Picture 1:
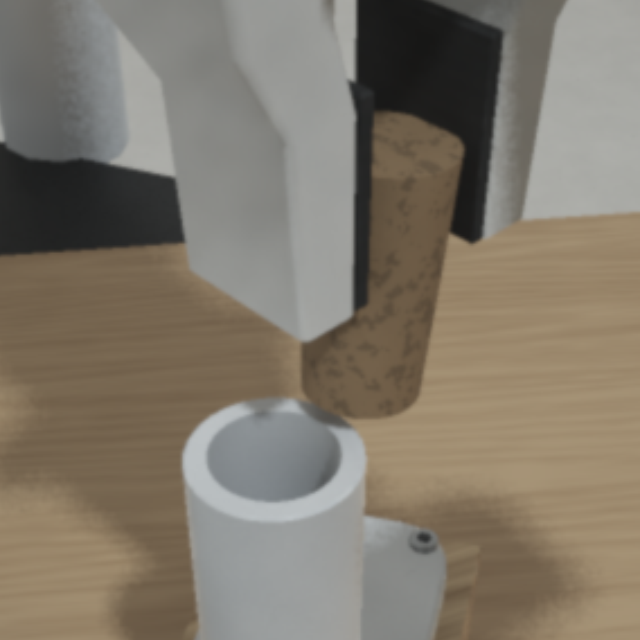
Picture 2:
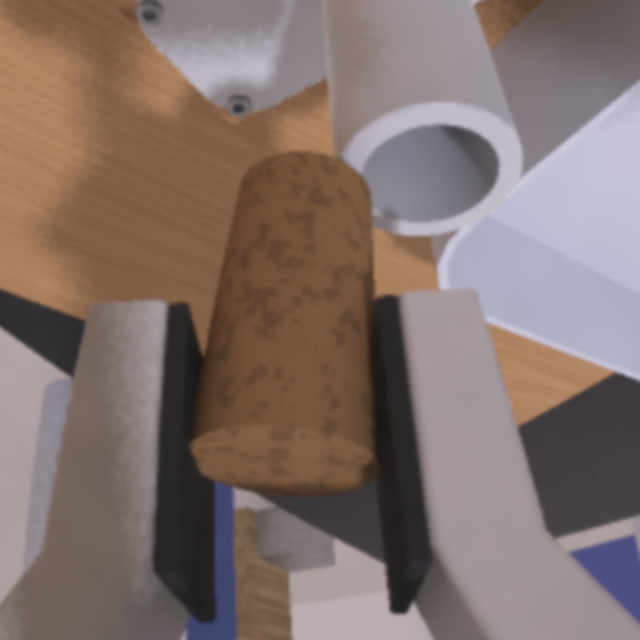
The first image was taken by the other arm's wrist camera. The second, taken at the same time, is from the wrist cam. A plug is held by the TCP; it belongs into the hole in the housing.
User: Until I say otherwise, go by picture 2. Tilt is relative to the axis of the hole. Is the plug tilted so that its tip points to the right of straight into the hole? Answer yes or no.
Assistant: yes
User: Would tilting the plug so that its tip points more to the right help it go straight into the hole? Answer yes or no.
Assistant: no
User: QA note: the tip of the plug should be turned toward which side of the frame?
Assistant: Left
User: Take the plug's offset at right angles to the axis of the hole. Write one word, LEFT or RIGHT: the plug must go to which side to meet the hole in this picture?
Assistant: RIGHT
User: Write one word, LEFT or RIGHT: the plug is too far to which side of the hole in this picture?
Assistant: LEFT
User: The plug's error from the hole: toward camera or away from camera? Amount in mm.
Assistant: Toward camera, 2.0 mm.
